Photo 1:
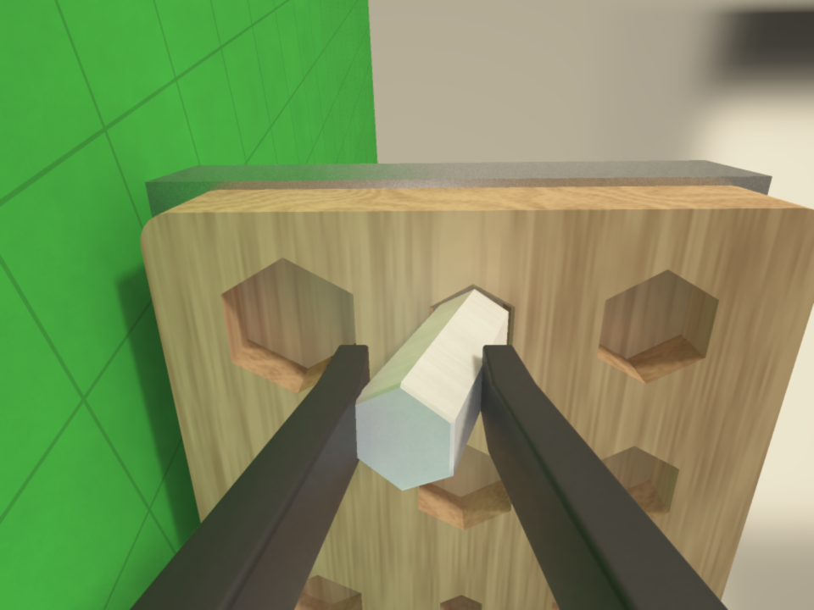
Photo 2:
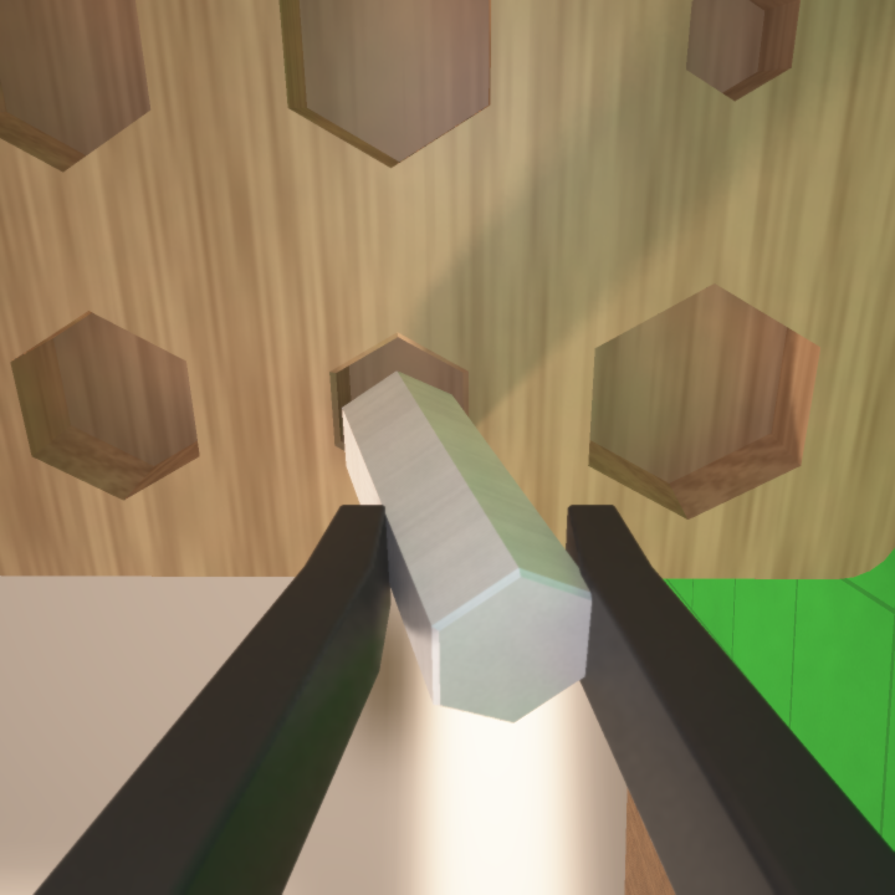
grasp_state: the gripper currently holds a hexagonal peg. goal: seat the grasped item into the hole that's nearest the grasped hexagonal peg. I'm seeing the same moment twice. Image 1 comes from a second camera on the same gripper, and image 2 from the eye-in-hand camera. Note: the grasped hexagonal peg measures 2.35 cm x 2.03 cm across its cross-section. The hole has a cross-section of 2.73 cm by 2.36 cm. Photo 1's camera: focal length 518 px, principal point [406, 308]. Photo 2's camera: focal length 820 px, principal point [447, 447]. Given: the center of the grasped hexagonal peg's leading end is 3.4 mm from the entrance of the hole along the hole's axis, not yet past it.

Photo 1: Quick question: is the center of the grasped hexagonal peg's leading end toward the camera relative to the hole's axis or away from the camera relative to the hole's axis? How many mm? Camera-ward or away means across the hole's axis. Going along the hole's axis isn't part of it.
2.5 mm toward
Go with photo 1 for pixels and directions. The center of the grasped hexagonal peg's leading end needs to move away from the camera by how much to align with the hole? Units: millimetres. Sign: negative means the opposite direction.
2.5
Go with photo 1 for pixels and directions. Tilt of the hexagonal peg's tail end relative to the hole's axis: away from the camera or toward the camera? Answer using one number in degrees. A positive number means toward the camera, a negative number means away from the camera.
8.0
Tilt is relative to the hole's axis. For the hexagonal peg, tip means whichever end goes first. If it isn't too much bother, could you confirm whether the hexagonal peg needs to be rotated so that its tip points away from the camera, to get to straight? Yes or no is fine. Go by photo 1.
No
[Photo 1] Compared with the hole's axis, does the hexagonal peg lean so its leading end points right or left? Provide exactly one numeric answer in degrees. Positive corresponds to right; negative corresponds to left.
16.0
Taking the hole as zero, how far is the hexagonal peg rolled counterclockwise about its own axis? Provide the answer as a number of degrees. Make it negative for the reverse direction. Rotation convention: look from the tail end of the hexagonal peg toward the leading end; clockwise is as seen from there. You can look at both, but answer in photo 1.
0.1
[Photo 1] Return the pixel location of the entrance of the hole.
[471, 329]
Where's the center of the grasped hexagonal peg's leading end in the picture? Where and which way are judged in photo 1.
[473, 326]
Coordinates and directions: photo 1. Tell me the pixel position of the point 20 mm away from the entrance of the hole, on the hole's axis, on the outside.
[477, 360]
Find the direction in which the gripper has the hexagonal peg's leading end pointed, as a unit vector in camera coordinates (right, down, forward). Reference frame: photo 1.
[0.33, -0.30, 0.90]
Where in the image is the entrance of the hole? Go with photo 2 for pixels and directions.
[400, 409]
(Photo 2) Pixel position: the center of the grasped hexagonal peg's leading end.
[398, 428]
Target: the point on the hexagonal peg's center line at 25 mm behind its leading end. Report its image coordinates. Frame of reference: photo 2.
[432, 493]
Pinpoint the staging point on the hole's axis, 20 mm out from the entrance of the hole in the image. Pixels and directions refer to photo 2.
[390, 450]
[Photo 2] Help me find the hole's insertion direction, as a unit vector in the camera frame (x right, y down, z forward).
[0.03, -0.39, 0.92]
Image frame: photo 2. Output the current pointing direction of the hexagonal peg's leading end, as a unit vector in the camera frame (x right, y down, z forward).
[-0.27, -0.43, 0.86]
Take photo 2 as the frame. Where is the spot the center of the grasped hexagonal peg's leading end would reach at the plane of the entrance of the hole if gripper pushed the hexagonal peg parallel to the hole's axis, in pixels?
[399, 422]
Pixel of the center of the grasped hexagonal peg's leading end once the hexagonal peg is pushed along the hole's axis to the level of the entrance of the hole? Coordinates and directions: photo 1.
[472, 321]
